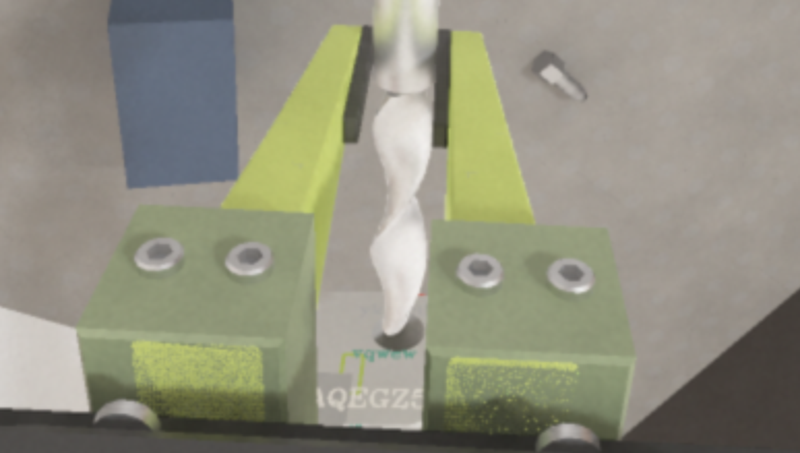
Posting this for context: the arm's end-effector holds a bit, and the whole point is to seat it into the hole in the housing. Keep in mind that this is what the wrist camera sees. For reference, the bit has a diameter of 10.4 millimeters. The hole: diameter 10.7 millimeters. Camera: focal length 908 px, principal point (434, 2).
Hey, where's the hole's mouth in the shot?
(398, 331)

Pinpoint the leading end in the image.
(396, 315)

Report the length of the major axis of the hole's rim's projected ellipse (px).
53

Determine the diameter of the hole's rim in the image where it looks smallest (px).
39

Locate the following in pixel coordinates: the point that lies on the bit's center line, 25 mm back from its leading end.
(399, 208)

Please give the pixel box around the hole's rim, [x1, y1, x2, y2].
[372, 312, 424, 351]

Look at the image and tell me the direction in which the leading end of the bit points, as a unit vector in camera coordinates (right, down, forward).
[-0.04, 0.90, 0.42]

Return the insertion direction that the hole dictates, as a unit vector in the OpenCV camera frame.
[0.01, 0.91, 0.41]

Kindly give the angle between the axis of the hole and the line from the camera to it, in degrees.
46

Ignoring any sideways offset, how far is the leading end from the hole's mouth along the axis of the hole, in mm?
11 mm

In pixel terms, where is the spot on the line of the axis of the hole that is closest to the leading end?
(397, 288)

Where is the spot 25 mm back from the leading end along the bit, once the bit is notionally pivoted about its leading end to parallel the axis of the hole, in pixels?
(393, 207)

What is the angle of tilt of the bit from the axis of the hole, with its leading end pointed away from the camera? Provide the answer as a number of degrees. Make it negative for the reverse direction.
+1

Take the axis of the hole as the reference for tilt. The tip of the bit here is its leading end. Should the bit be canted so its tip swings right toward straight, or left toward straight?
Right

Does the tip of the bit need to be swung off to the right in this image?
Yes.

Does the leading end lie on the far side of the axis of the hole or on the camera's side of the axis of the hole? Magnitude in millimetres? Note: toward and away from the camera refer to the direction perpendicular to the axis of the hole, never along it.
7 mm to the camera's side

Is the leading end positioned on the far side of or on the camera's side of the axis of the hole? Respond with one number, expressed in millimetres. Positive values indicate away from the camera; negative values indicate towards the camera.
-7

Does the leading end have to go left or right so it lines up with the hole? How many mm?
0 mm

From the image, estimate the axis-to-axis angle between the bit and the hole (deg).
3
